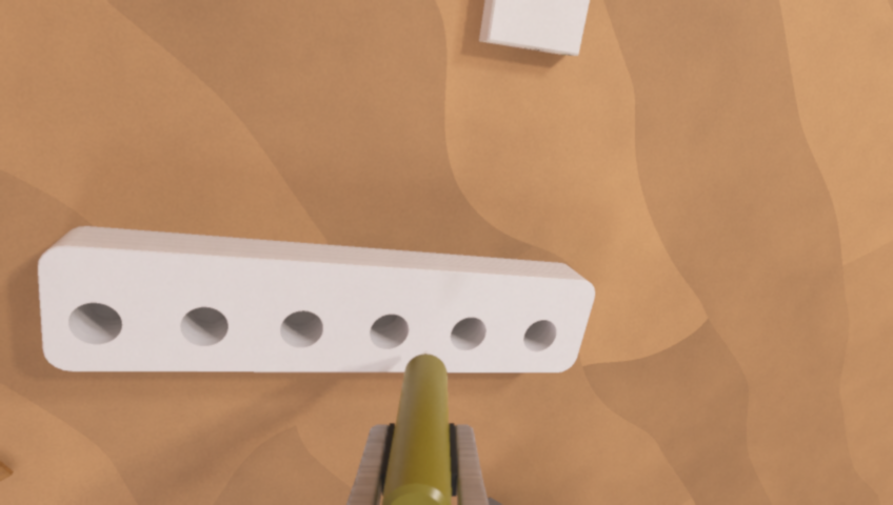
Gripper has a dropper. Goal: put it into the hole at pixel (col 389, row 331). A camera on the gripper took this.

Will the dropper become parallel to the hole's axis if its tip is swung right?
no
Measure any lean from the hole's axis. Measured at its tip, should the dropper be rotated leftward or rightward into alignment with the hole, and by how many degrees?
Leftward, 11°
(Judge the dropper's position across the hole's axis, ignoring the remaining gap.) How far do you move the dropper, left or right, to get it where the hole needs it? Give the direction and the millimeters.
8.1 mm left
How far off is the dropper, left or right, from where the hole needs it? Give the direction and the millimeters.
8.1 mm right
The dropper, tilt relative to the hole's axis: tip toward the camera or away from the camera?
away
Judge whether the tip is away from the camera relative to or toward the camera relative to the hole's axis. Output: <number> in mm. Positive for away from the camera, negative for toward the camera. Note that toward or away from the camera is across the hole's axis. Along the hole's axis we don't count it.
7.3
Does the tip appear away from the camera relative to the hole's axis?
yes
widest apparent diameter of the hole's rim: 40 px
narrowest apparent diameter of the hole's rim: 34 px
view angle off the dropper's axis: 20°
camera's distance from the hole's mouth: 16.9 cm
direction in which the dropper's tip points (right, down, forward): [0.00, -0.16, 0.99]
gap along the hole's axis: 8.9 mm
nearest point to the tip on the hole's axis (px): [394, 346]
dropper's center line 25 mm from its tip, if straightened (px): [450, 402]
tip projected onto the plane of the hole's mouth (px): [420, 339]
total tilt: 20°
